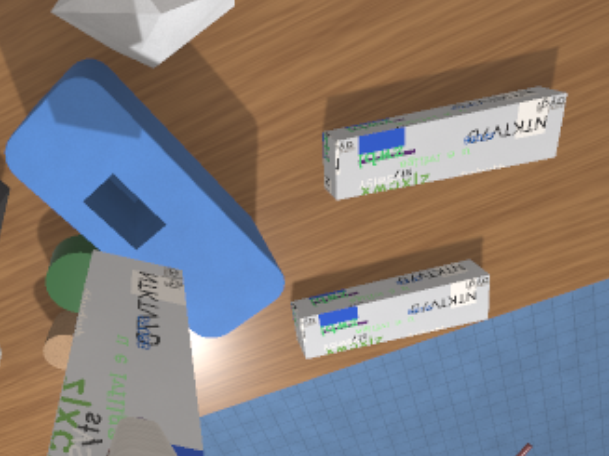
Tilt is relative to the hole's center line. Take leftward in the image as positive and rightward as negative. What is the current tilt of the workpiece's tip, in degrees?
-2°
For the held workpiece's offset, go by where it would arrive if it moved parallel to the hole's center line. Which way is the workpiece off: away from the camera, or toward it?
away
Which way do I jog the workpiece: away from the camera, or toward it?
toward
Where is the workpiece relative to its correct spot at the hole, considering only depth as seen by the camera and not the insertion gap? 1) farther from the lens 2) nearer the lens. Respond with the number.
1
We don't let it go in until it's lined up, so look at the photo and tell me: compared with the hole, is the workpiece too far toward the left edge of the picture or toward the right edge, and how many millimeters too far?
Toward the right edge, 2 mm
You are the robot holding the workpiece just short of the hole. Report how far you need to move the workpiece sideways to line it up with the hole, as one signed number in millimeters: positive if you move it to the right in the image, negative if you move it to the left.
-2 mm
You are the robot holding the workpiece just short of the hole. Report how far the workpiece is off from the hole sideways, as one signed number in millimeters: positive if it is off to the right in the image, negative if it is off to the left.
+2 mm
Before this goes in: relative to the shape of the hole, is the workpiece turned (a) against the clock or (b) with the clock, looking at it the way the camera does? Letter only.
a
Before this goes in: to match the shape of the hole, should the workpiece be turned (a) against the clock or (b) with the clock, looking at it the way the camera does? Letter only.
b
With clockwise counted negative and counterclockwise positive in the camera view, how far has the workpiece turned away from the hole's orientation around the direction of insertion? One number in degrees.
+32°
